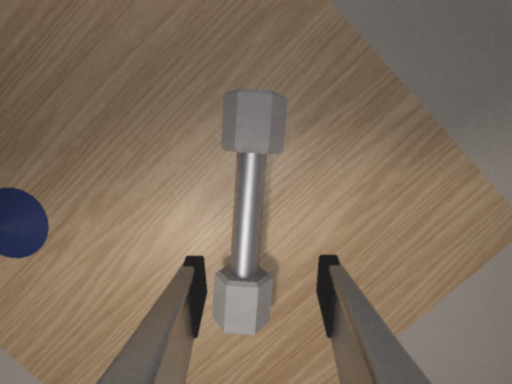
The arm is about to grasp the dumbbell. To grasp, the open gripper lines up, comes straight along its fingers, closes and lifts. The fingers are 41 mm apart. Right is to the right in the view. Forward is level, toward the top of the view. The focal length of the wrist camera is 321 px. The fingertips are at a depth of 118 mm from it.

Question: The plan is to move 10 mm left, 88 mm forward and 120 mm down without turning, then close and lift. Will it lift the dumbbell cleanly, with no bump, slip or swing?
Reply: No
